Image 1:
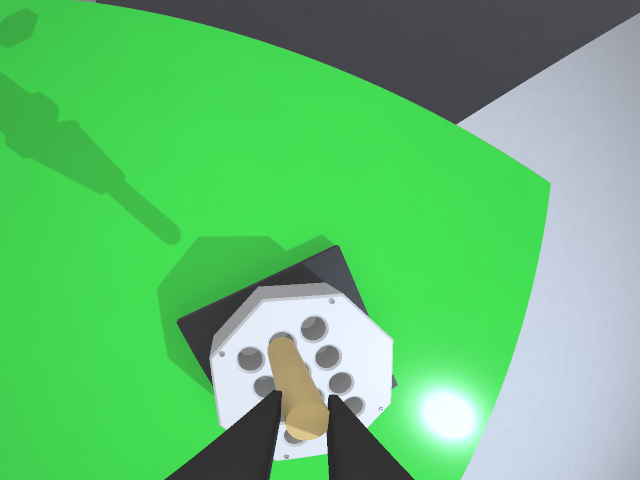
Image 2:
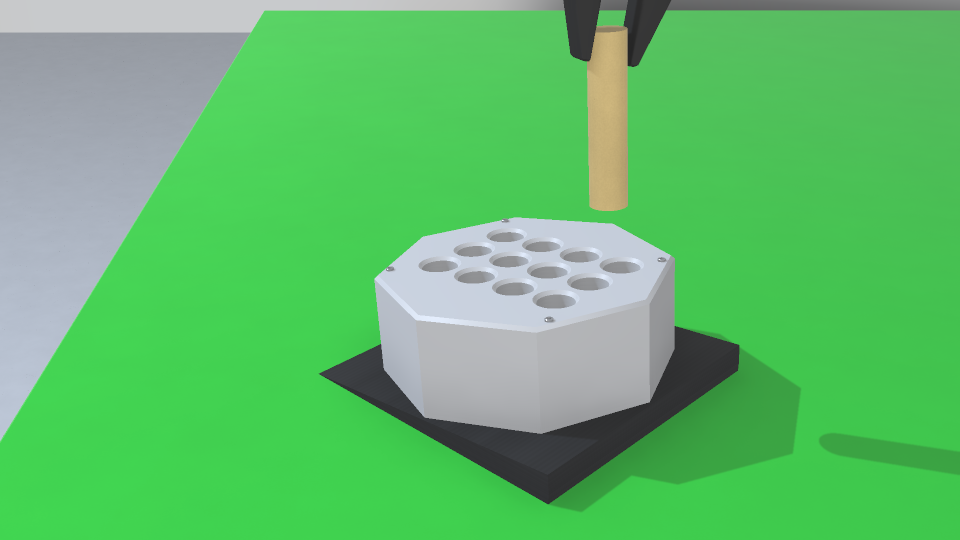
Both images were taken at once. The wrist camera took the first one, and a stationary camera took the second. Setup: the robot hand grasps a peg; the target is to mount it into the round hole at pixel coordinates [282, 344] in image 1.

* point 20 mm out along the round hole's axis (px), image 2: (588, 243)
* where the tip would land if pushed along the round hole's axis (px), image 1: (274, 330)
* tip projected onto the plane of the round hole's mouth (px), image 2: (610, 286)
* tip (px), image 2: (608, 204)

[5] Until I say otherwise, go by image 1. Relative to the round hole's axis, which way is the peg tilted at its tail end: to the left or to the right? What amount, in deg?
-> 0°
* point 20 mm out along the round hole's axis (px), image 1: (285, 354)
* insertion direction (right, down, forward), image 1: [-0.23, -0.04, 0.97]
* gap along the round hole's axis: 42.3 mm
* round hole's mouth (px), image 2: (589, 281)

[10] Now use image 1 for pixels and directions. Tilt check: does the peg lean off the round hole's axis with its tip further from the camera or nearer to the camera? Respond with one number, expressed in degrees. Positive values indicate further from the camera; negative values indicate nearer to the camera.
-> 0
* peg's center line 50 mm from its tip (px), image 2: (607, 100)
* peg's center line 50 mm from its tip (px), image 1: (295, 386)

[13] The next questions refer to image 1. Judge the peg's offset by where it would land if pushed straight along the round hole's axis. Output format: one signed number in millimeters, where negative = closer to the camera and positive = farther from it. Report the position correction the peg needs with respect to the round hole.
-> 12.2

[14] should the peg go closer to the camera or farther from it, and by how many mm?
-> farther from the camera, 12.2 mm
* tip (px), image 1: (282, 351)

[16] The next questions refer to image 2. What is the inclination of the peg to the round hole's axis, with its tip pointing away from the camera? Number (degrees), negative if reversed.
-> 0

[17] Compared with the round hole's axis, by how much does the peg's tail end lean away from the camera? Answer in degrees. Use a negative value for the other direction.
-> 0
